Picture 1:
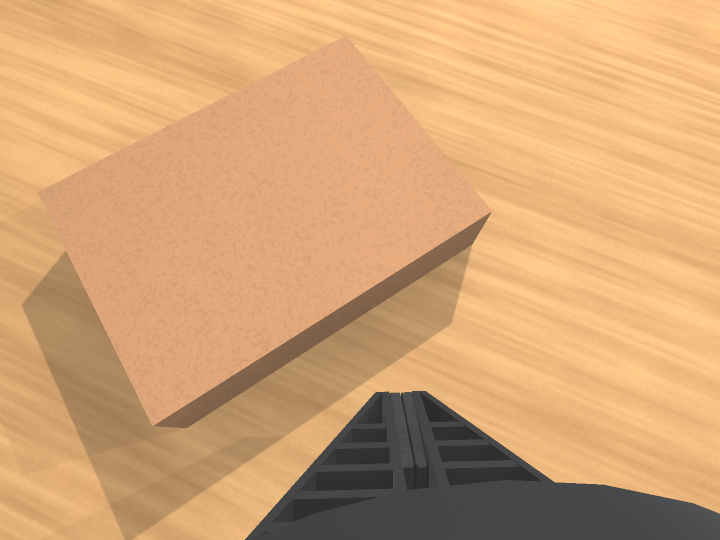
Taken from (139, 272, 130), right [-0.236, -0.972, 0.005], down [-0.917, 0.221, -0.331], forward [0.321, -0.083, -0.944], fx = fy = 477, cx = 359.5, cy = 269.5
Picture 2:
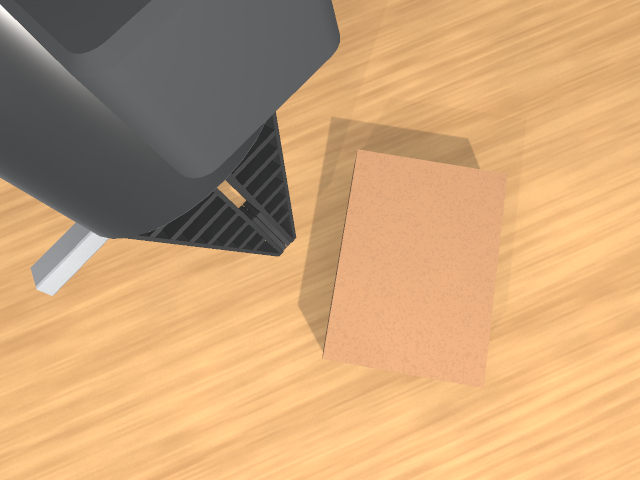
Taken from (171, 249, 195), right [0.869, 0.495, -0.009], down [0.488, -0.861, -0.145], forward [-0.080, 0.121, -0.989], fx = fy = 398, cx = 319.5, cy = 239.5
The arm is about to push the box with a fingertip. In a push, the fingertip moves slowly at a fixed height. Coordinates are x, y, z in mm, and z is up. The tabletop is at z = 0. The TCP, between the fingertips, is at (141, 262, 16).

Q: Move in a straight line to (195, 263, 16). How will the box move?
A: It slides, and turns counterclockwise by about 20° (seen from above).

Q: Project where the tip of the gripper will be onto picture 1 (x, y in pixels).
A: (340, 212)

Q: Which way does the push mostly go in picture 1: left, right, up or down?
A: up

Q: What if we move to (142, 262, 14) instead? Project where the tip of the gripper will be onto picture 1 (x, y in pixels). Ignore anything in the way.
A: (399, 413)
